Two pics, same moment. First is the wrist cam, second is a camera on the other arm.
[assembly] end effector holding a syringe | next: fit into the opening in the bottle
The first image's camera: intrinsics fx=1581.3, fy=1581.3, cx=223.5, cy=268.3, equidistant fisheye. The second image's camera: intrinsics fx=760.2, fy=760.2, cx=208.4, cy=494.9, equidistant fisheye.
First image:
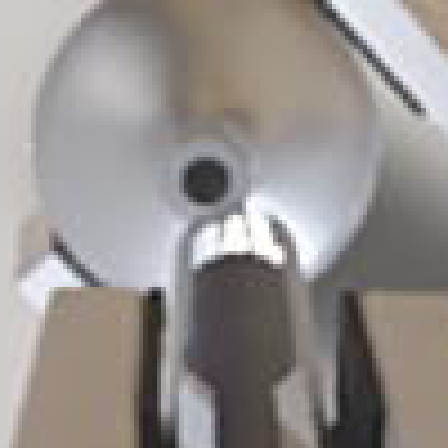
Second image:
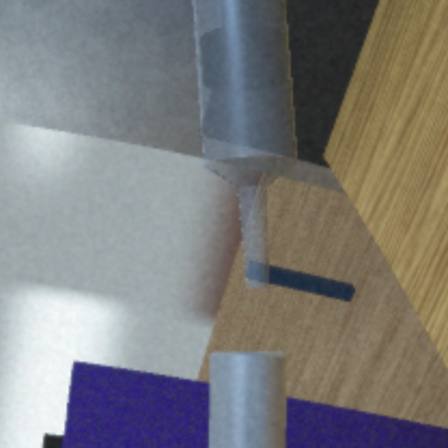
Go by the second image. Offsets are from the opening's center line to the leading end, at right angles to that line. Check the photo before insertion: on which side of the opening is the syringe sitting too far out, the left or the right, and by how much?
The right, 1.1 mm
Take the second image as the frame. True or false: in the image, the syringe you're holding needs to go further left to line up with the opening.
True
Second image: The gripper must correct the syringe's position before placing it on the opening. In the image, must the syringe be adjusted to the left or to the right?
To the left
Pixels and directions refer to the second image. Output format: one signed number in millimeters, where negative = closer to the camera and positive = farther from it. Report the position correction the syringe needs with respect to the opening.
2.9
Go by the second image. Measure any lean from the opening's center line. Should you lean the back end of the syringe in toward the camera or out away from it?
away
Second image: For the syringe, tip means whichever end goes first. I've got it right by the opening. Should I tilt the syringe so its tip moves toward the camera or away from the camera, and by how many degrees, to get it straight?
Tip toward the camera, 4°
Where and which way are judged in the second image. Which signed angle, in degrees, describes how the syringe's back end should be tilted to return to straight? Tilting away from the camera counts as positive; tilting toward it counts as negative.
+4°
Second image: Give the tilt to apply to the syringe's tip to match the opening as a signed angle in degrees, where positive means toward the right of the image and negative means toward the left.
-4°
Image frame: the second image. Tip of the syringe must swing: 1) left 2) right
1
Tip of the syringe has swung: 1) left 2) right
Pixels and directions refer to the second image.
2
